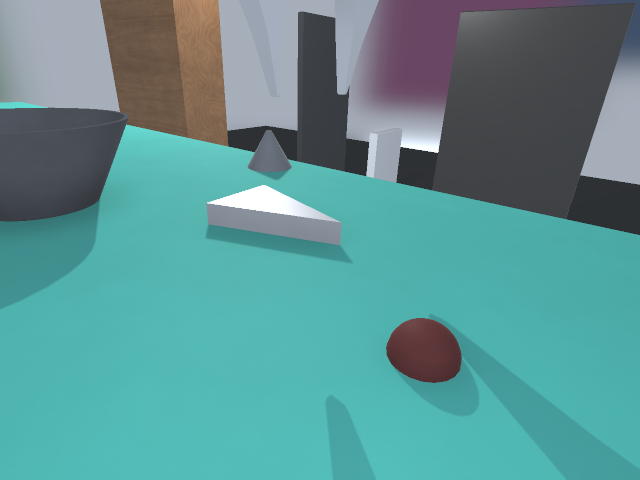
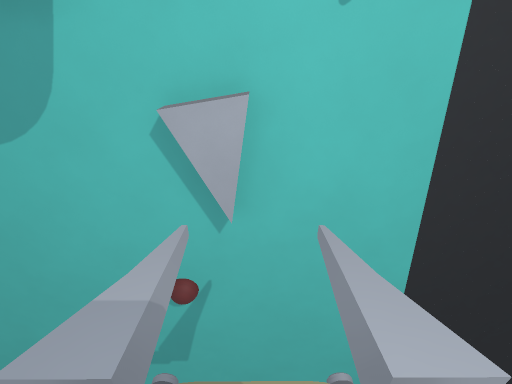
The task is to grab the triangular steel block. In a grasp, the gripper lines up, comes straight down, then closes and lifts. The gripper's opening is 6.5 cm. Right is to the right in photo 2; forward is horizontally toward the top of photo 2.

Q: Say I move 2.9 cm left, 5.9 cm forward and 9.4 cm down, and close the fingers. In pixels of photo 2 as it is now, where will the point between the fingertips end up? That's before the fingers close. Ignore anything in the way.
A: (213, 84)

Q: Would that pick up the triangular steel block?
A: No

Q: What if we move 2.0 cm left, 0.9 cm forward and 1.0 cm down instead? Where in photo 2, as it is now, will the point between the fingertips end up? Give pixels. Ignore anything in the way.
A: (214, 203)

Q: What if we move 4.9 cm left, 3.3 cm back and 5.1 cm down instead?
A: (187, 225)

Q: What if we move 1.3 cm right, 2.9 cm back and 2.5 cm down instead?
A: (273, 243)

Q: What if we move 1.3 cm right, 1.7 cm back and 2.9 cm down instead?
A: (274, 225)

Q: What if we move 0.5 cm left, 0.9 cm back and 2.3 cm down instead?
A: (244, 219)

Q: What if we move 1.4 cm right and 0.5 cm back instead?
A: (281, 238)

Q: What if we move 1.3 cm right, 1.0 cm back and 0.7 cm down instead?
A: (277, 237)
